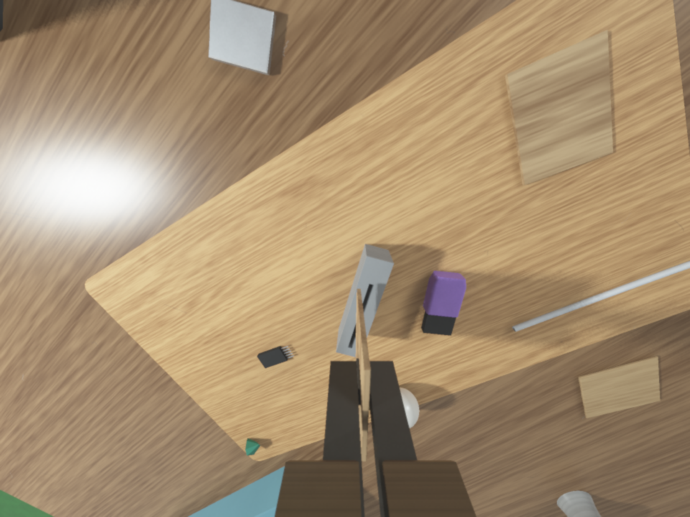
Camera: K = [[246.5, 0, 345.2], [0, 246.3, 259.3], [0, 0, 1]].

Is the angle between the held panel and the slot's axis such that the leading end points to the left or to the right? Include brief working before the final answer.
Leading end at (357, 324)
50 mm back along its center line: (363, 393)
If it were straight, that would be at (358, 392)
The difference has a component of 4.8 px to the right
At about 2.33 px/mm, that's 4.8 / 2.33 = 2.1 mm
Its tail end leans asin(2.1 / 50) = 2° that way, so its leading end points to the left
=> left
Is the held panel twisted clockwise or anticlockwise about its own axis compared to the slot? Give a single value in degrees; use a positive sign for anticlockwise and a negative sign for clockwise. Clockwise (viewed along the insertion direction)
15
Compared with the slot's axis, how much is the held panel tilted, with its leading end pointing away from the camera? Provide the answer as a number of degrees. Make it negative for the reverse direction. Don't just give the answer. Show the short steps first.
Leading end at (357, 324)
50 mm back along its center line: (363, 393)
If it were straight, that would be at (358, 392)
The difference has a component of 1.3 px further from the camera
At about 1.76 px/mm, that's 1.3 / 1.76 = 0.7 mm
Its tail end leans asin(0.7 / 50) = 1° that way, so its leading end points nearer to the camera
=> -1
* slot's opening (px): (360, 317)
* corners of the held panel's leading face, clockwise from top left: (356, 288), (360, 288), (359, 355), (355, 355)
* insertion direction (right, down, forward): [0.04, -0.34, 0.94]
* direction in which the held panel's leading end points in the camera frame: [0.00, -0.35, 0.94]
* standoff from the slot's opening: 8.0 mm
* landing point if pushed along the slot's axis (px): (357, 316)
